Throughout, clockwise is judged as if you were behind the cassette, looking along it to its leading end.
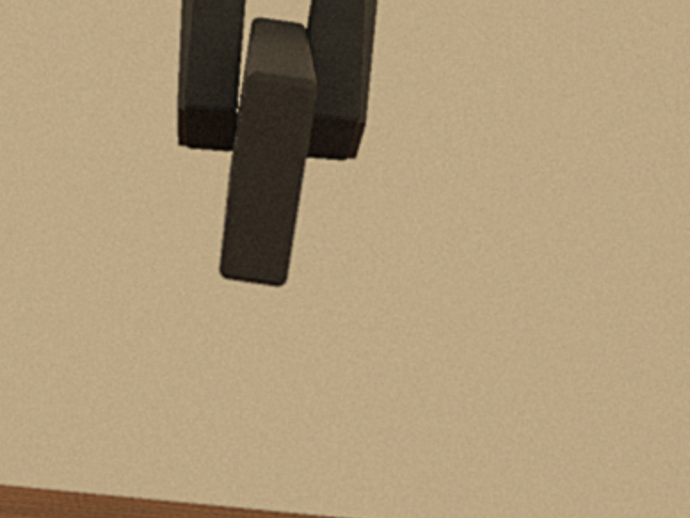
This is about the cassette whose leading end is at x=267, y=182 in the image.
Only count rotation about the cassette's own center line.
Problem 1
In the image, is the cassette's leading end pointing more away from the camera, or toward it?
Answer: toward

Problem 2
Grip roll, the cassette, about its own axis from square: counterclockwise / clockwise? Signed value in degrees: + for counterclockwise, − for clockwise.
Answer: 4

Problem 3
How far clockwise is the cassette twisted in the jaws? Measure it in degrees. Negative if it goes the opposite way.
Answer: -4
